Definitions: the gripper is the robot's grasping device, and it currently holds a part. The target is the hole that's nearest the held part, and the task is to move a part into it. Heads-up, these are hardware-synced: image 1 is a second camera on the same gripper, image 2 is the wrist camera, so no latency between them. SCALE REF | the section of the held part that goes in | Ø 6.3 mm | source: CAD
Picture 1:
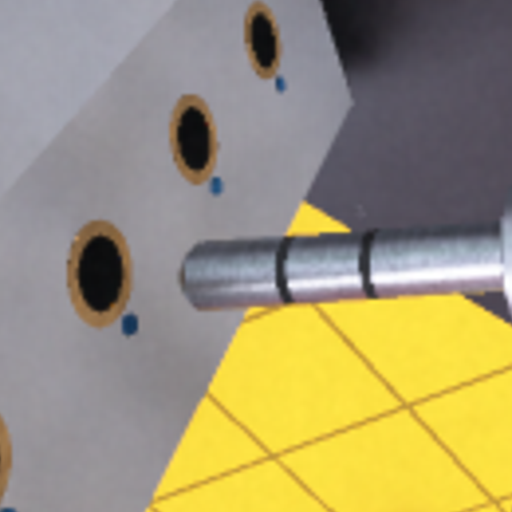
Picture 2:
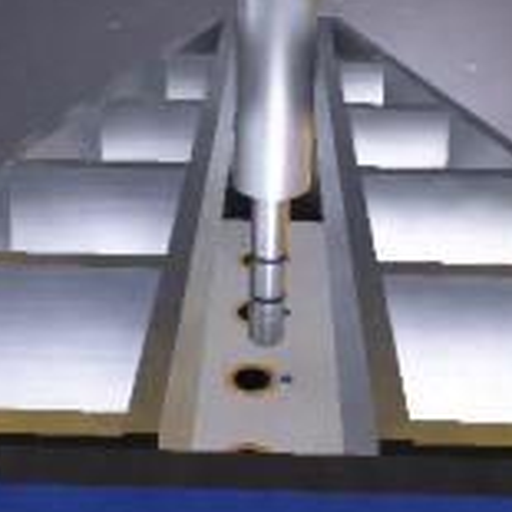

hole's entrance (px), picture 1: x=100, y=273
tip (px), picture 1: x=192, y=277
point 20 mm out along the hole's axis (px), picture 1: x=322, y=255
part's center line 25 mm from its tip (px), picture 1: x=464, y=258
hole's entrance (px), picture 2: x=251, y=379
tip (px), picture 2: x=265, y=340
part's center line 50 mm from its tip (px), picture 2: x=275, y=70
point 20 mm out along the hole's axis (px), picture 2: x=253, y=276
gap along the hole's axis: 6.9 mm
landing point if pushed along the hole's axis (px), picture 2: x=264, y=374
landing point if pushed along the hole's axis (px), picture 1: x=117, y=283
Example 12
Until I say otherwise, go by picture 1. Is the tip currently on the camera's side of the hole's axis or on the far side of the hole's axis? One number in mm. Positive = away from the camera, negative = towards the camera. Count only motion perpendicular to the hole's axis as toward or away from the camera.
2.5
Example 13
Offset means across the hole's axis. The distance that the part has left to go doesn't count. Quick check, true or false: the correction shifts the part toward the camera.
True
